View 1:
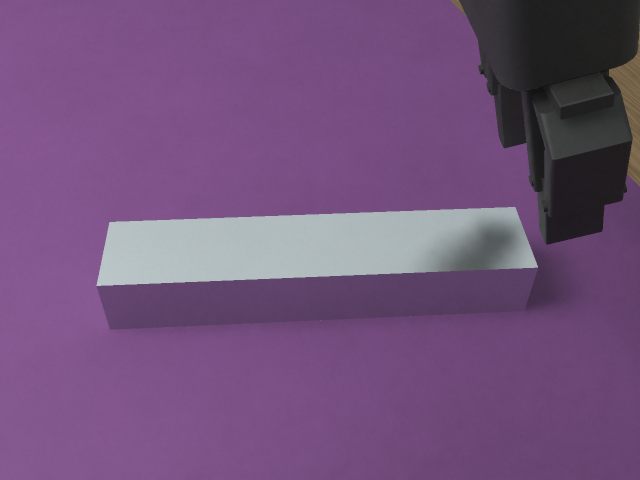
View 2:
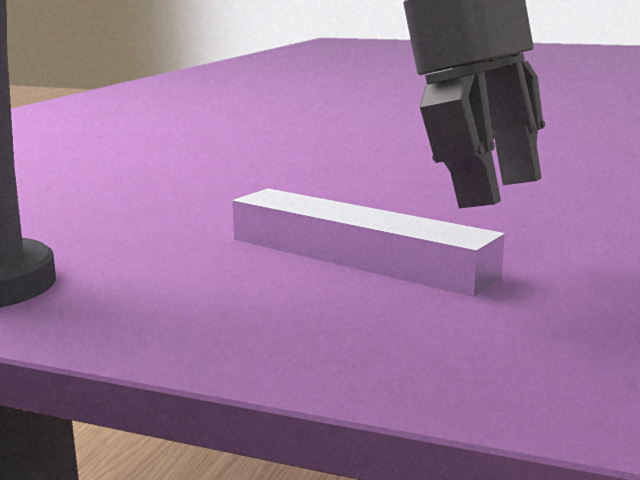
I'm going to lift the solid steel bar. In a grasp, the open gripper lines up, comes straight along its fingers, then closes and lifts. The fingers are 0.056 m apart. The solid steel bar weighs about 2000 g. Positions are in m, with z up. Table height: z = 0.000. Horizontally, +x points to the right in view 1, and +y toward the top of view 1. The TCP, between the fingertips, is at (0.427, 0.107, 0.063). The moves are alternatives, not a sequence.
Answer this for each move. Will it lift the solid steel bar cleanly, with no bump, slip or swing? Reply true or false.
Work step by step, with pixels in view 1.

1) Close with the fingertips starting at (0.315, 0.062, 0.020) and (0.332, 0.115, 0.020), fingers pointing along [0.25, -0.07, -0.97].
Open fingertips: (298, 316) and (332, 233)
Their height above the table: 0.020 m
Way in: a finger hits the solid steel bar at (319, 214).
Answer: false

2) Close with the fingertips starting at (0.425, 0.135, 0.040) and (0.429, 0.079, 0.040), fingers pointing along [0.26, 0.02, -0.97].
Open fingertips: (519, 178) and (553, 259)
Their height above the table: 0.040 m
Way in: clear.
Between the pads: nothing. They close 0.006 m short of it.
Answer: false
